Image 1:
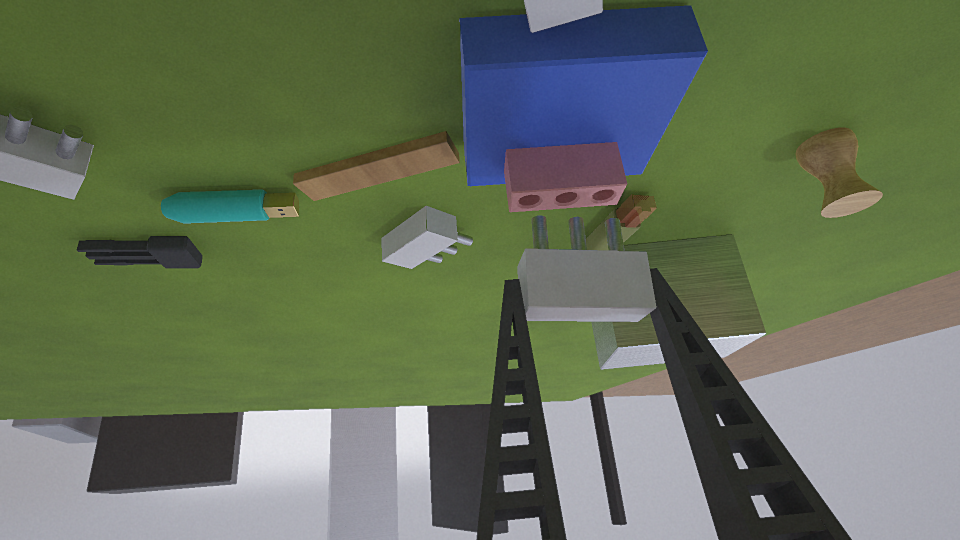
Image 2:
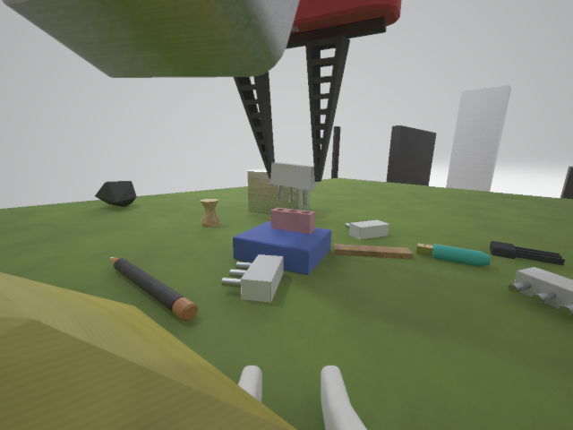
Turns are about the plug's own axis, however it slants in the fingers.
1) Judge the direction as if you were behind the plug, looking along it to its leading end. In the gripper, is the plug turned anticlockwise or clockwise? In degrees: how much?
Clockwise, 5 degrees

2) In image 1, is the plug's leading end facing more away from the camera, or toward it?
Away
